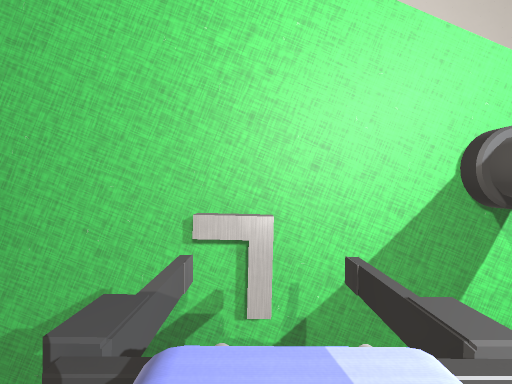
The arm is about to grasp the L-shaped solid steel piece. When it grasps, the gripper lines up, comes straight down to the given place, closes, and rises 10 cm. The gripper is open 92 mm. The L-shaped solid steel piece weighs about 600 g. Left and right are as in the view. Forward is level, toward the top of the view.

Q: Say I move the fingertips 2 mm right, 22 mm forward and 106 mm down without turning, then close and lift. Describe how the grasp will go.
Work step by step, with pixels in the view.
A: Open fingertips: [222, 212] and [305, 213]
Their height above the table: 6 mm
Way in: a finger hits the L-shaped solid steel piece at [220, 215].
Answer: A finger hits the L-shaped solid steel piece on the way in.

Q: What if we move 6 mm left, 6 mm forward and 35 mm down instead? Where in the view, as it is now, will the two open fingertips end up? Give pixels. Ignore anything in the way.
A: [198, 242] and [317, 244]

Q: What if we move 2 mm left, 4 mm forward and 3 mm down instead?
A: [191, 259] and [339, 261]

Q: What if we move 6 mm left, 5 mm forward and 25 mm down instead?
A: [195, 248] and [322, 249]

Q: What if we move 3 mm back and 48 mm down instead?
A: [209, 250] and [320, 251]
